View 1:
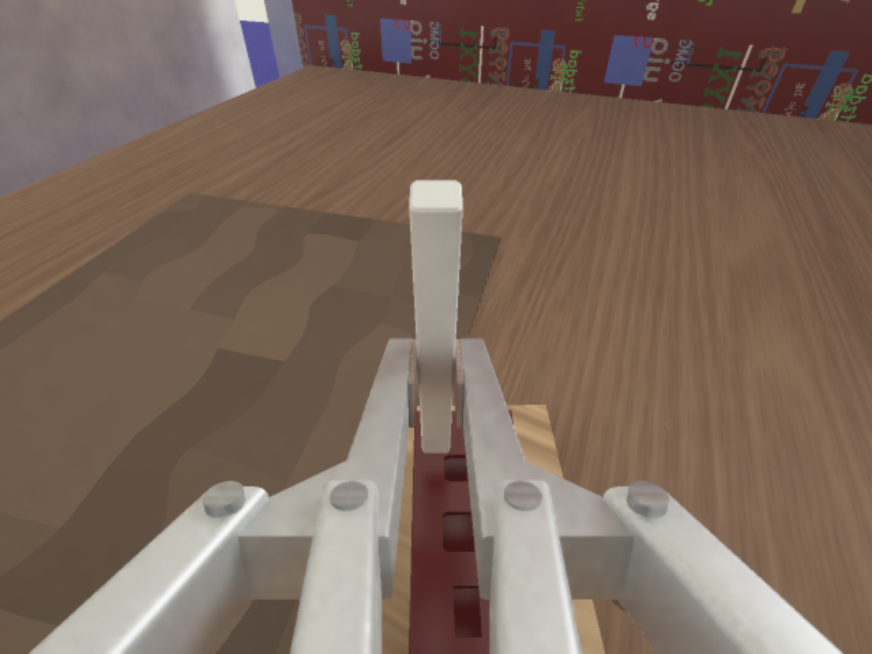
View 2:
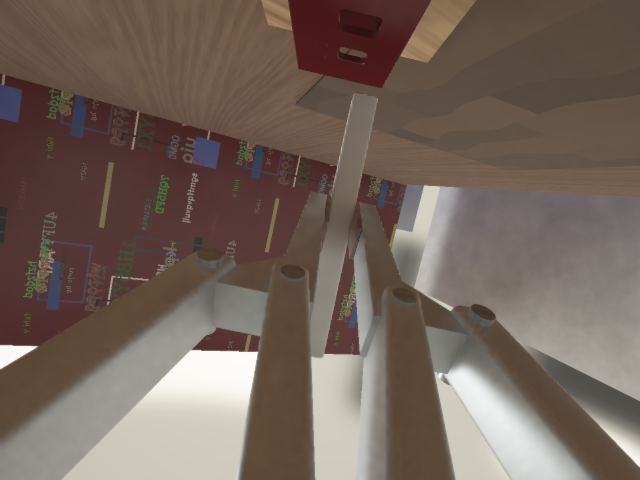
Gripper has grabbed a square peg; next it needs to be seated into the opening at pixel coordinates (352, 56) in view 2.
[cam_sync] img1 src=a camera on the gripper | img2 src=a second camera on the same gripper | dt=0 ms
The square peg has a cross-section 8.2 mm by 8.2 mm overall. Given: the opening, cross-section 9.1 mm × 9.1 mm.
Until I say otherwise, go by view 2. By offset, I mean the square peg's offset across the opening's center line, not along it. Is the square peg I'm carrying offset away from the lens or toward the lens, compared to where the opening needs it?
It's offset away from the lens.

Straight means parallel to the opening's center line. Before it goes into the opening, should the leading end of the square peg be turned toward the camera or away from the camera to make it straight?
toward

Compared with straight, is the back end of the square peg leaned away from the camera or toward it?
Toward the camera

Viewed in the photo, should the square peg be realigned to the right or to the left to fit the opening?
Left

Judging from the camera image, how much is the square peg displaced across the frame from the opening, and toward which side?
7.1 mm toward the right

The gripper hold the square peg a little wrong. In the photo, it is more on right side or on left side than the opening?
Right side
